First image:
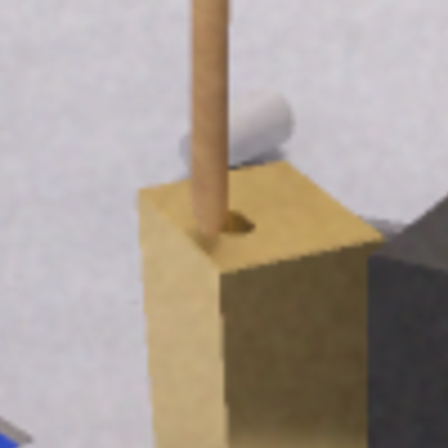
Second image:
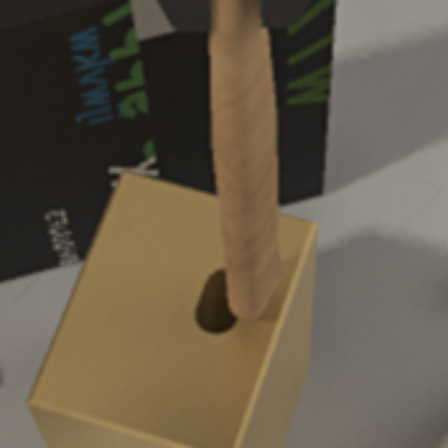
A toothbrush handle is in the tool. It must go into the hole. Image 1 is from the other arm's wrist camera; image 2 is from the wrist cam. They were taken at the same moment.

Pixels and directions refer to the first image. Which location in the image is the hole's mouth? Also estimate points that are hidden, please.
[231, 223]

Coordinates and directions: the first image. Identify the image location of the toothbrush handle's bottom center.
[209, 229]

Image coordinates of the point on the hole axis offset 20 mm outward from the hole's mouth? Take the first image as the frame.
[228, 118]

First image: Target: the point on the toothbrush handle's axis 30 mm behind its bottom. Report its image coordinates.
[209, 69]

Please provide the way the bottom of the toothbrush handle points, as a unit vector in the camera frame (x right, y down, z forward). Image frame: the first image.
[-0.06, 0.90, 0.43]

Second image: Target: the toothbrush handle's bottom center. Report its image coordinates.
[255, 302]

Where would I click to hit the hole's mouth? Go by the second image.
[221, 300]

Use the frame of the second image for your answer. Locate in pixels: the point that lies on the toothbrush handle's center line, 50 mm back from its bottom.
[242, 90]

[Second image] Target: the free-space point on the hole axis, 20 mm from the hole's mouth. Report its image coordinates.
[216, 234]

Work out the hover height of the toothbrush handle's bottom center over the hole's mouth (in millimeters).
0.3 mm

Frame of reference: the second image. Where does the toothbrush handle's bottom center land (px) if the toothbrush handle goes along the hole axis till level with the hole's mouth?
[255, 302]

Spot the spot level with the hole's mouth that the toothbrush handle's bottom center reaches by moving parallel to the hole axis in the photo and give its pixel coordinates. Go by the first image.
[209, 230]

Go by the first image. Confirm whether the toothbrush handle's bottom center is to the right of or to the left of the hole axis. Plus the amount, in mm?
left, 4.1 mm

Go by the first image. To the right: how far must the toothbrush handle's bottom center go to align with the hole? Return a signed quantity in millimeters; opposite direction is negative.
4.1

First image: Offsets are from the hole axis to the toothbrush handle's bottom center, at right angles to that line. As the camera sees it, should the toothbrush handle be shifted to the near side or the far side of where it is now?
the far side

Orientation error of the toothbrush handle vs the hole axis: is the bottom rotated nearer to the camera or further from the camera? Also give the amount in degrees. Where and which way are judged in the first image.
further, 1 degree

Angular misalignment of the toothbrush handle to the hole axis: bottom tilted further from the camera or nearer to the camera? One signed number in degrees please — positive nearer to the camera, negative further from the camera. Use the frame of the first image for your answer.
-1

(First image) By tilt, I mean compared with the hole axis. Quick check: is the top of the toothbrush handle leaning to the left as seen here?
No.

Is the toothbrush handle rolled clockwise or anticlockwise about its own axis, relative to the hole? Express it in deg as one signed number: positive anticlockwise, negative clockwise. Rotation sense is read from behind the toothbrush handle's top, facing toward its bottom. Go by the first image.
-7

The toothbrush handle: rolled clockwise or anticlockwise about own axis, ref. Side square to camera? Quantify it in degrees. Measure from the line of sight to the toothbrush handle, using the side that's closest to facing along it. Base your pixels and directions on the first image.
Unclear from this view: probably between 5 degrees clockwise and 32 degrees anticlockwise. I'd look again from closer, or from another side.
